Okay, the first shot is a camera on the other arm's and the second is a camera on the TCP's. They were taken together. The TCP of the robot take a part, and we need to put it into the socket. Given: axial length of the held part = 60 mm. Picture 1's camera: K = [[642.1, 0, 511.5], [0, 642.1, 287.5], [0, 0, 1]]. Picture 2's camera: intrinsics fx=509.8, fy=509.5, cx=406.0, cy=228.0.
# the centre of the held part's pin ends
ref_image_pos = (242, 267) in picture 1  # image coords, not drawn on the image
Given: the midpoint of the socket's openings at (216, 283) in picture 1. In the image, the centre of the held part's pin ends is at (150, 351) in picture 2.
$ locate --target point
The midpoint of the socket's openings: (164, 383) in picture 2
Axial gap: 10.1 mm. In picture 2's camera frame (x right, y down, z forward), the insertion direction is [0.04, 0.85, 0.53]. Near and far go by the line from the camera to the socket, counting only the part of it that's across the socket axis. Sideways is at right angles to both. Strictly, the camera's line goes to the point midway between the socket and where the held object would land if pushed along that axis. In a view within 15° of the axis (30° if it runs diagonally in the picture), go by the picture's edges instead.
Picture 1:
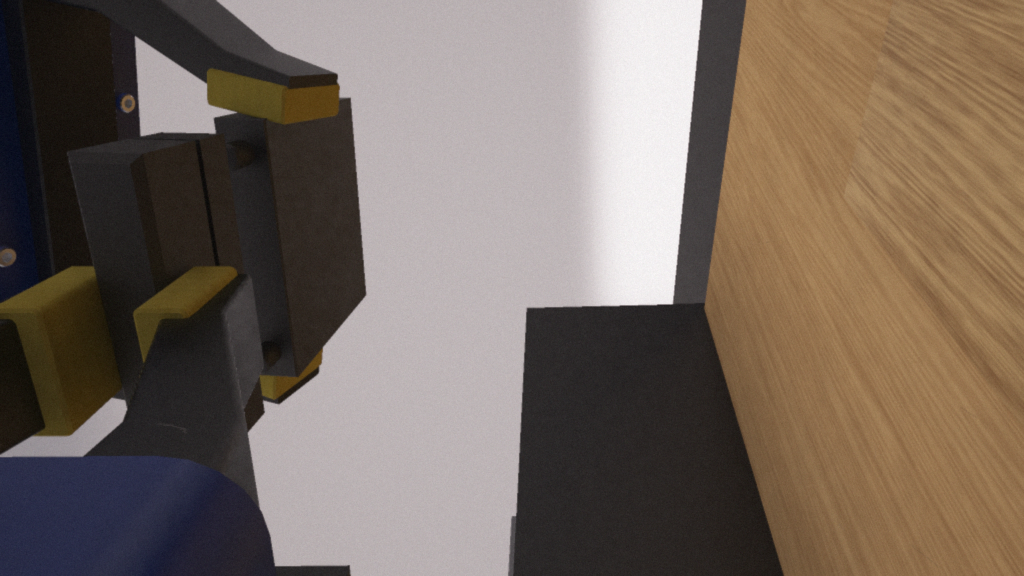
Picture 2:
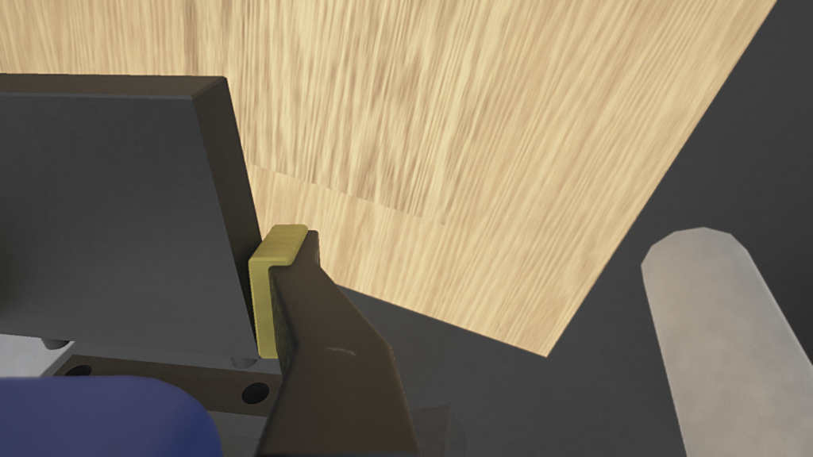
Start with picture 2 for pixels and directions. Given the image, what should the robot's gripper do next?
It's lined up and straight, so push it straight in.
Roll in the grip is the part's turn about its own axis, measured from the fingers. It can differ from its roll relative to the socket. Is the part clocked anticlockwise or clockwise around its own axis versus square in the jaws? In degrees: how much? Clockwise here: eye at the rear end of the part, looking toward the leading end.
10 degrees clockwise
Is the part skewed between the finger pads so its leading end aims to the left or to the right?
right
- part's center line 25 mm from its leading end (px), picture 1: (292, 234)
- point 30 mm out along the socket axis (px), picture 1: (283, 239)
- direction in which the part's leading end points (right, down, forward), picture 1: [-0.09, 0.36, -0.93]
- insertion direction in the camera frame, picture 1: [-0.10, 0.35, -0.93]
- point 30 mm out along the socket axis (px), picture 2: (121, 281)
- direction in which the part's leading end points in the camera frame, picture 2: [0.03, 0.85, 0.53]
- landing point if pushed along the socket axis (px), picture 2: (163, 383)
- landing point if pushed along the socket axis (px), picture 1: (217, 284)
